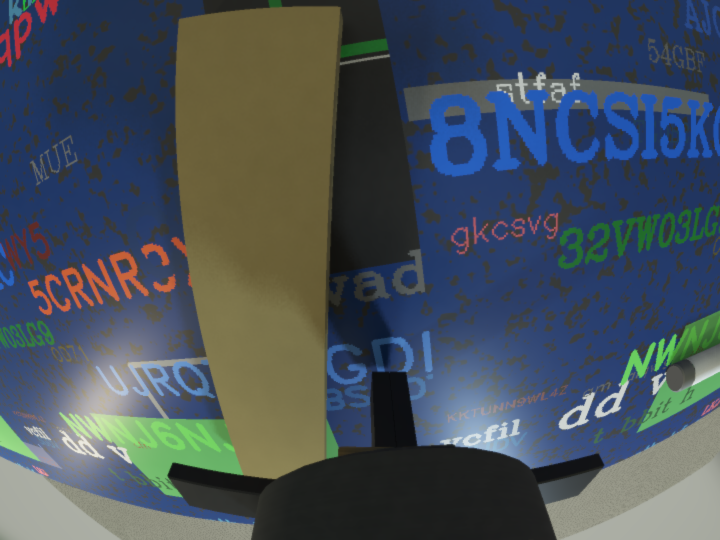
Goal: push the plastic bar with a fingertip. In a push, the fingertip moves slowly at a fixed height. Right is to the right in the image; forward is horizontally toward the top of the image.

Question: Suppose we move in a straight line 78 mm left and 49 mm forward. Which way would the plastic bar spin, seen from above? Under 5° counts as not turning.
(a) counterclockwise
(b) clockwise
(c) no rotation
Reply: c
